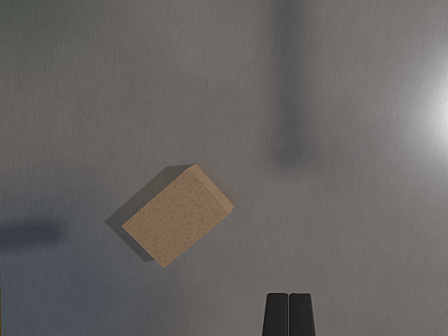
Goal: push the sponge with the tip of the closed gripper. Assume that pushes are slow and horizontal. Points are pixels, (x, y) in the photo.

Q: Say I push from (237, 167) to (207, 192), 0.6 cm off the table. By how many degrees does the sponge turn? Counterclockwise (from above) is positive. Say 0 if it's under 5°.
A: 0
